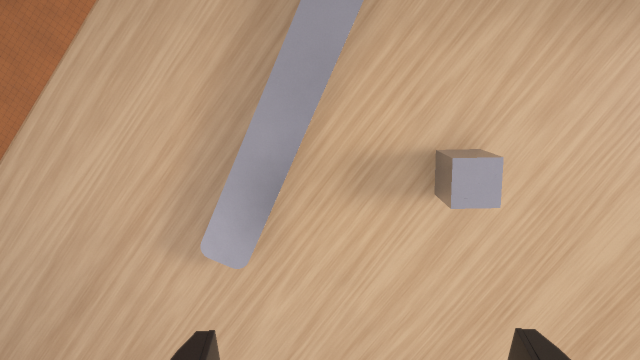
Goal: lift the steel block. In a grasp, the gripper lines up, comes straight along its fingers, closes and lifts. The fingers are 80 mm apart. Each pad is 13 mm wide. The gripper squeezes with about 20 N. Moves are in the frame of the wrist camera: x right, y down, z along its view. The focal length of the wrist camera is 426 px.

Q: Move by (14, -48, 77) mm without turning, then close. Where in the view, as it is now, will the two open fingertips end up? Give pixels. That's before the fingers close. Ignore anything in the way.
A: (290, 176) and (466, 174)

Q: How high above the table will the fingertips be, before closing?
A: 6 mm

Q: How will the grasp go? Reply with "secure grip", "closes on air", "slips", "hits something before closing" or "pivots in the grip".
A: hits something before closing
